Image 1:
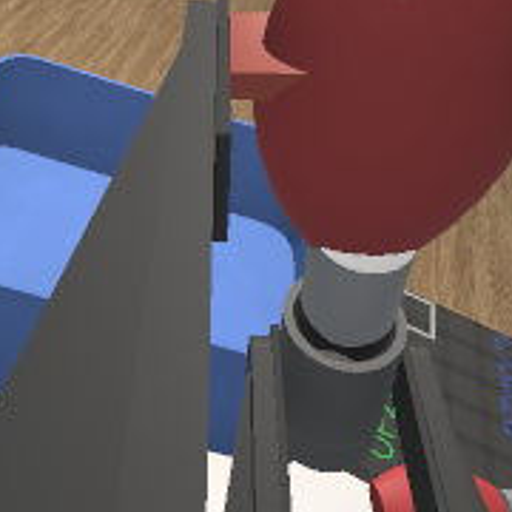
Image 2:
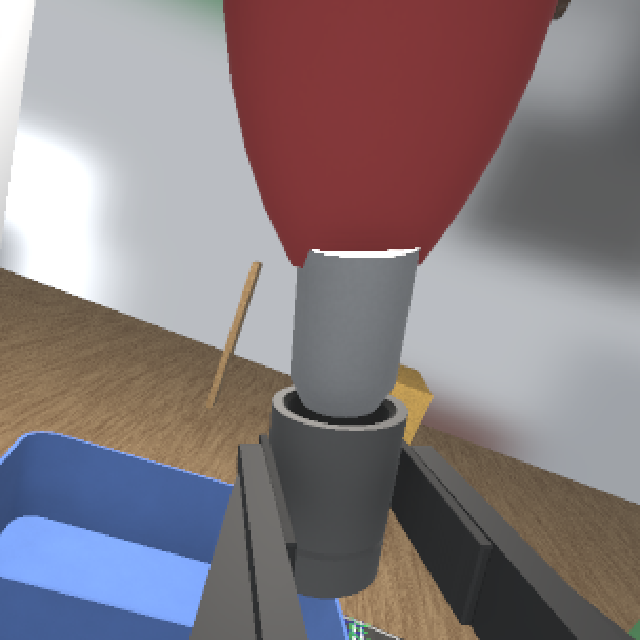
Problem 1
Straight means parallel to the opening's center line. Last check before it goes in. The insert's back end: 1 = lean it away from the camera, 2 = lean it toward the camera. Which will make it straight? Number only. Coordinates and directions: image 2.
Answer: 1
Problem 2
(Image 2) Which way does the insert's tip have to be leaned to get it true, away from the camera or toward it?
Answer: Toward
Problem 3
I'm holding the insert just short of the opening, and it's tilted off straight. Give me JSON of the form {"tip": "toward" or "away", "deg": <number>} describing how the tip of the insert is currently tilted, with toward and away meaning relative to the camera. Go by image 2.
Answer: {"tip": "away", "deg": 6.2}
